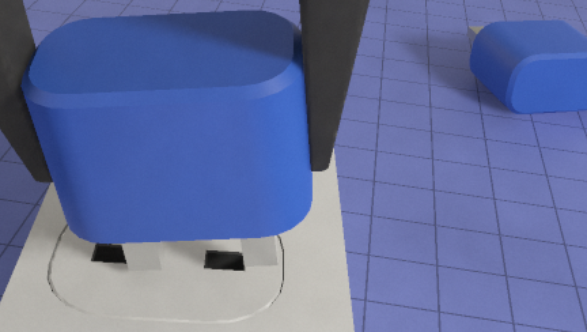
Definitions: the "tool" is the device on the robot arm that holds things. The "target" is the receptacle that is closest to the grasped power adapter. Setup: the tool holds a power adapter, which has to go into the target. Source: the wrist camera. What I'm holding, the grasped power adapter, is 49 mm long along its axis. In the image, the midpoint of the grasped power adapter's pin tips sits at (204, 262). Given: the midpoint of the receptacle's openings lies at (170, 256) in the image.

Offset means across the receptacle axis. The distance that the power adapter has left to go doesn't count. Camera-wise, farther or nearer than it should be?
Nearer
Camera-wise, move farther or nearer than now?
Farther
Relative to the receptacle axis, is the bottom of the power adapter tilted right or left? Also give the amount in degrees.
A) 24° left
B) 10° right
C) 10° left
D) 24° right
B
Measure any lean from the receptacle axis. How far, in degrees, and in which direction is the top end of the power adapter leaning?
10° to the left
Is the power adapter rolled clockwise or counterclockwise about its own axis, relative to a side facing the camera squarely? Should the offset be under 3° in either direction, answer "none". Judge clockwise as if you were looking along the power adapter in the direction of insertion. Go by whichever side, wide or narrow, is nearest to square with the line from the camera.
Clockwise
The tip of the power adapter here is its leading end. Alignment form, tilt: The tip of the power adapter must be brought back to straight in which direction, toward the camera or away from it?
The tip must be brought back 9° toward the camera.
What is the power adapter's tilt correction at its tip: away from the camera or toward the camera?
The tip needs 9° toward the camera.
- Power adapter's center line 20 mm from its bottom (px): (189, 185)
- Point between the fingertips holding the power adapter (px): (184, 163)
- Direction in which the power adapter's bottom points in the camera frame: [0.06, 0.77, 0.64]
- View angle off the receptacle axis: 51°
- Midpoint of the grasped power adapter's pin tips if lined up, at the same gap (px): (170, 241)
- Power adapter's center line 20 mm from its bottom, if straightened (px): (209, 174)
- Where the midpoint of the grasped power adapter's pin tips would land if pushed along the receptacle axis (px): (203, 277)
